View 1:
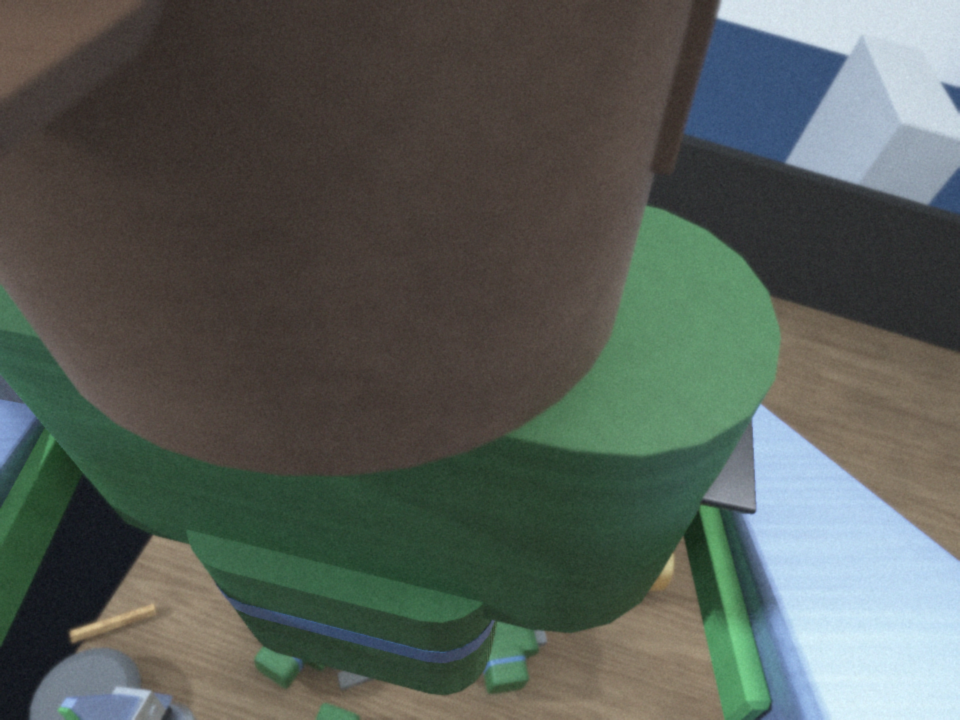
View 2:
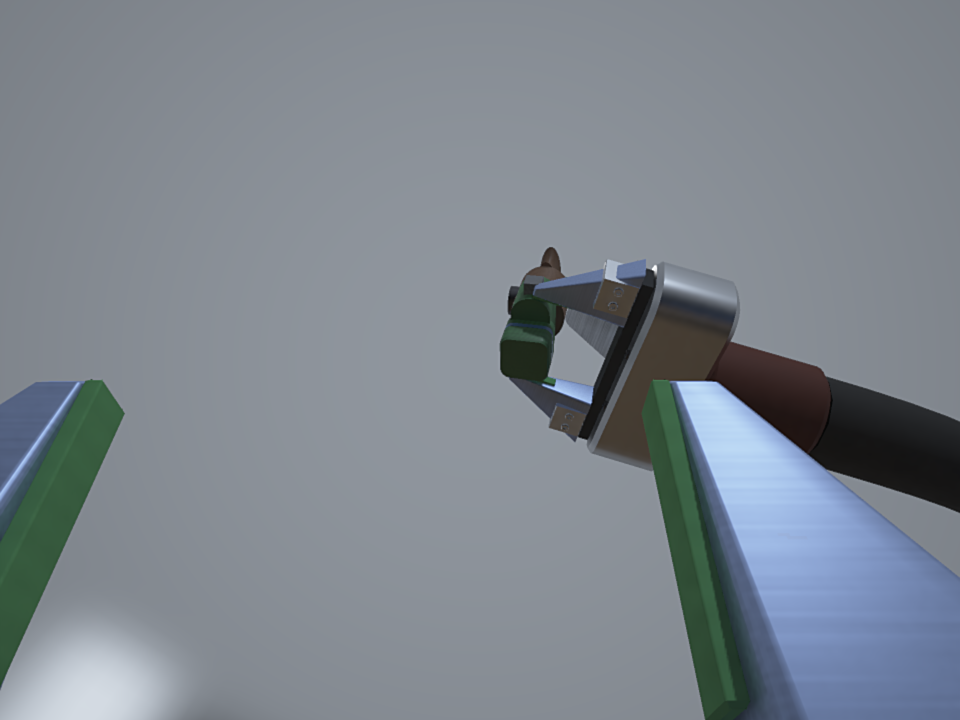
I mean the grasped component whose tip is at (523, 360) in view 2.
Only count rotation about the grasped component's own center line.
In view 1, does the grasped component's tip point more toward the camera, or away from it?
away
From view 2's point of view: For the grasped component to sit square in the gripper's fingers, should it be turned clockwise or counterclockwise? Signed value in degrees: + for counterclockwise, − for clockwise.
-13
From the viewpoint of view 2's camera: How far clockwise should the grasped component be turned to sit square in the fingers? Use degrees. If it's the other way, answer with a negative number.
13
